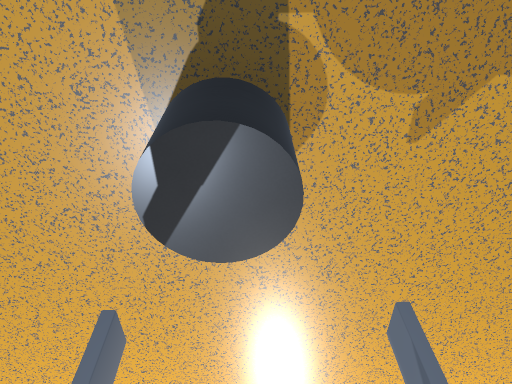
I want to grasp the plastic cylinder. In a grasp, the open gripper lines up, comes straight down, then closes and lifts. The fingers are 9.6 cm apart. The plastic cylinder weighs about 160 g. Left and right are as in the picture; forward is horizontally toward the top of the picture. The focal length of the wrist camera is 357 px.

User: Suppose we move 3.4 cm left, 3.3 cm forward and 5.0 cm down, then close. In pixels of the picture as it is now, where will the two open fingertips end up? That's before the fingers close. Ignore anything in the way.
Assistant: [59, 175] and [286, 169]

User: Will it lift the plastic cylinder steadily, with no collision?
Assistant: No
